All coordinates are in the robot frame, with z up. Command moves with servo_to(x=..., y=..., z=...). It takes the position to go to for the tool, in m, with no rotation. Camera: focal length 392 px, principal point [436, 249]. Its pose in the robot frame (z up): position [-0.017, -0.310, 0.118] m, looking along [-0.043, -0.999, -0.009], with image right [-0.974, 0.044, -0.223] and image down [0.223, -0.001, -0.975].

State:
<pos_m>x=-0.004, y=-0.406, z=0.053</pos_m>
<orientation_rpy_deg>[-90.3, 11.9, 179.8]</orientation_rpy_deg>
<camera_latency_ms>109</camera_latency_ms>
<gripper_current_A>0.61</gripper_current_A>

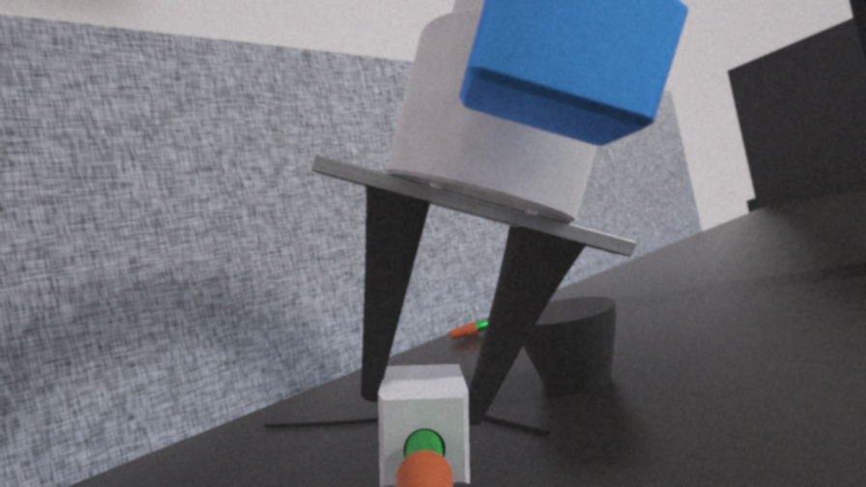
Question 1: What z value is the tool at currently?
0.053 m
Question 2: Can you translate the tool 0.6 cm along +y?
servo_to(x=-0.004, y=-0.400, z=0.053)
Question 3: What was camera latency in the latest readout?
109 ms
